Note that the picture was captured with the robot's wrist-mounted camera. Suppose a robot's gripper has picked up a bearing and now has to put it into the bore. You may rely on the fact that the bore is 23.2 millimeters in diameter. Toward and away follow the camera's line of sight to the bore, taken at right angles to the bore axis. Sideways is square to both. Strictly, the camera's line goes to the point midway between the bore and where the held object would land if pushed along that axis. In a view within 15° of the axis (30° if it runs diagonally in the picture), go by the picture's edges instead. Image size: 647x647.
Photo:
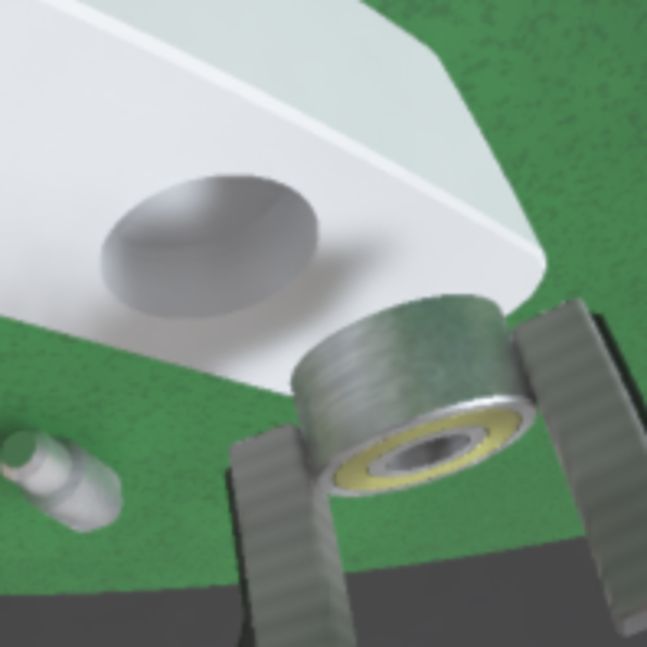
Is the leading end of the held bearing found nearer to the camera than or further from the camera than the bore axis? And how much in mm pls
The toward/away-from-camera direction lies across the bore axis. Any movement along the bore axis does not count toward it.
Further, 8 mm
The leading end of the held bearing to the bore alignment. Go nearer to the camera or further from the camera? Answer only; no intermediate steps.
Nearer
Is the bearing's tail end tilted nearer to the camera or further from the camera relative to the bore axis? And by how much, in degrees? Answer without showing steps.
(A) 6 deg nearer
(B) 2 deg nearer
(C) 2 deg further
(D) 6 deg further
D
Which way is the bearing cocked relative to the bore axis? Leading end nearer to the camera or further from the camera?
Nearer
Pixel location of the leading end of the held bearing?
(398,354)
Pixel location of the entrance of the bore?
(210,253)
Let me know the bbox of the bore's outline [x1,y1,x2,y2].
[99, 174, 318, 319]
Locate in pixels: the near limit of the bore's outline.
(179,183)
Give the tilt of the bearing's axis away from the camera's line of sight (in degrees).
68 deg
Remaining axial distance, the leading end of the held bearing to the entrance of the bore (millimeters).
13 mm
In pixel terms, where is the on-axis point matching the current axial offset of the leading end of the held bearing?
(235,361)
